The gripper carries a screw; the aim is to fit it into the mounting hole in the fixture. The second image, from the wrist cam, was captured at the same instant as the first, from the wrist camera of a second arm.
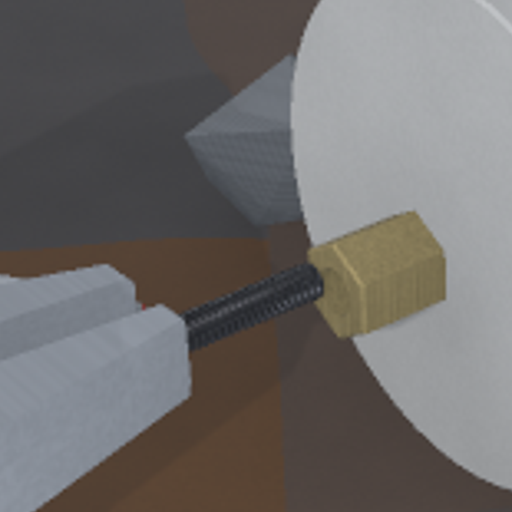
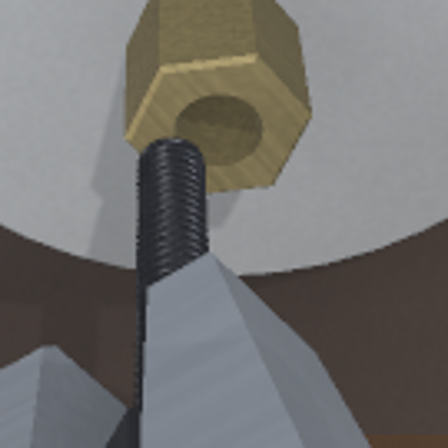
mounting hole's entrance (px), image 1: [335, 292]
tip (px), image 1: [313, 279]
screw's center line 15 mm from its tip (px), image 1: [209, 323]
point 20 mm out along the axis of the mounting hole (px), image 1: [193, 352]
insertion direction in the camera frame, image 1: [0.73, -0.26, 0.63]
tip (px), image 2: [171, 162]
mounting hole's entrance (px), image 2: [218, 131]
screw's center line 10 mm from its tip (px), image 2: [172, 251]
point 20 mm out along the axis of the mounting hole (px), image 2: [230, 320]
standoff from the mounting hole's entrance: 0.0002 m
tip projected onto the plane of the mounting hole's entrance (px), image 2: [171, 161]
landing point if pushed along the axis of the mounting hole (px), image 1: [314, 279]
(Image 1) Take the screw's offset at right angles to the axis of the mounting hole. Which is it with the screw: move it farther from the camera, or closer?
Move it closer to the camera, 3.5 mm.
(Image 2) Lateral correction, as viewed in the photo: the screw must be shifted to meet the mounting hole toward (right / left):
Right
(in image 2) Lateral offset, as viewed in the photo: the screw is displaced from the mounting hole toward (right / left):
Left
